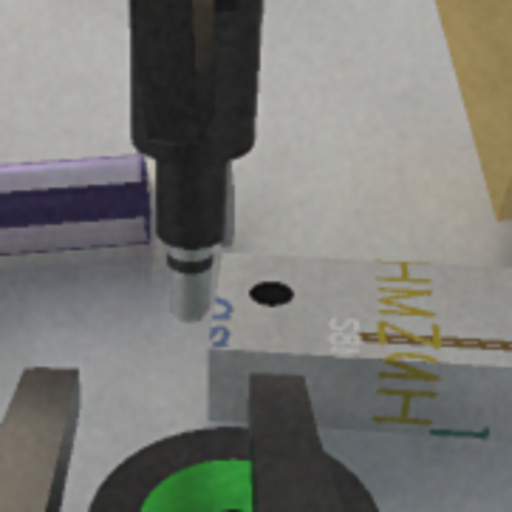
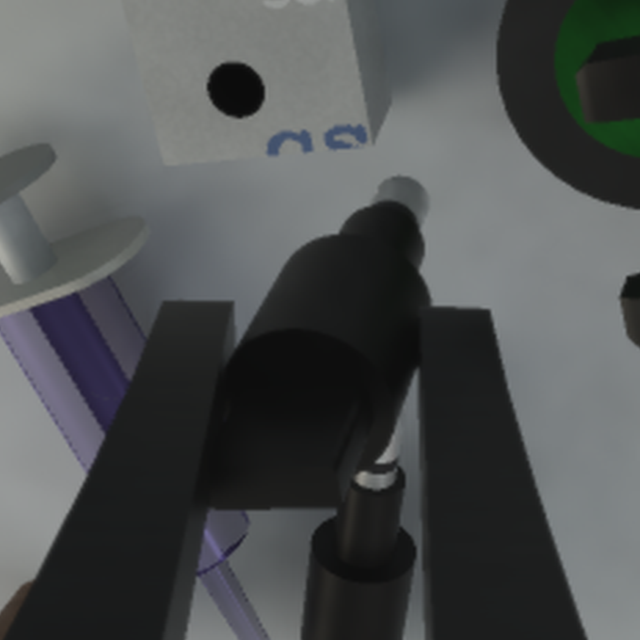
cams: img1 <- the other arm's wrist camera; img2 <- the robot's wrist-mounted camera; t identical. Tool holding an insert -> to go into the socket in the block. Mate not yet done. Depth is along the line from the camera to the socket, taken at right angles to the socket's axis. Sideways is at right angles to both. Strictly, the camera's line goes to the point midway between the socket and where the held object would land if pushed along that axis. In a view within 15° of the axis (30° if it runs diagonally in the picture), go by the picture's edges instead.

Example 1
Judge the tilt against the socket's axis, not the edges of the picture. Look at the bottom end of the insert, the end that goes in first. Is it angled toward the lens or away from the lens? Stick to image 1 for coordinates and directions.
toward
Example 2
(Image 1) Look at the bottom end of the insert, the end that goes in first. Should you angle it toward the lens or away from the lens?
away
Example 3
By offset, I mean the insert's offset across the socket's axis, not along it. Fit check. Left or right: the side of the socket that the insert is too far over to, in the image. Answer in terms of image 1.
Left
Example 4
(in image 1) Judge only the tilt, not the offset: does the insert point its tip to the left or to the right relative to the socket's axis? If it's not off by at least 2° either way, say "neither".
neither
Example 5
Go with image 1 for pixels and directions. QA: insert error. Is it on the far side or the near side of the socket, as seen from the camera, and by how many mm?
Near side, 21.1 mm
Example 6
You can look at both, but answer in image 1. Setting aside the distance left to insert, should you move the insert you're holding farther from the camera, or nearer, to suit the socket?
Farther
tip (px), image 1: (188, 314)
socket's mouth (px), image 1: (271, 293)
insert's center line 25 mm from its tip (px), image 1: (192, 161)
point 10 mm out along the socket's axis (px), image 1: (274, 243)
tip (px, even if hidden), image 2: (405, 194)
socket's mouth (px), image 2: (236, 90)
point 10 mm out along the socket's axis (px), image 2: (215, 119)
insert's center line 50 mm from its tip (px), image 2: (300, 419)
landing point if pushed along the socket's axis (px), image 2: (417, 160)
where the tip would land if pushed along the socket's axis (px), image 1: (188, 368)
